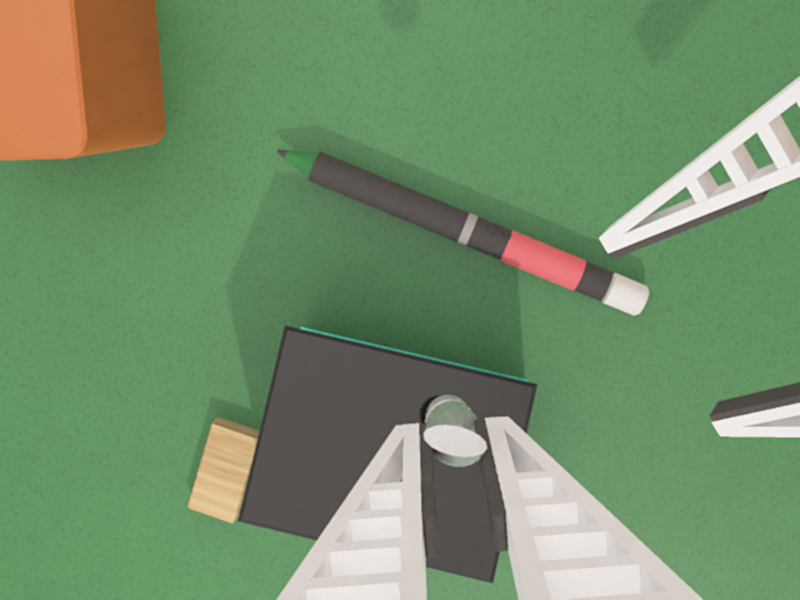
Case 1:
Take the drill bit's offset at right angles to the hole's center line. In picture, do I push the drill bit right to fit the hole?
No
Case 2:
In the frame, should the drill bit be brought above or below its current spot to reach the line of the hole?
Below
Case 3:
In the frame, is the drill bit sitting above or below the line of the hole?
Above
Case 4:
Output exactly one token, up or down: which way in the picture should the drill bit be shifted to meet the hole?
down
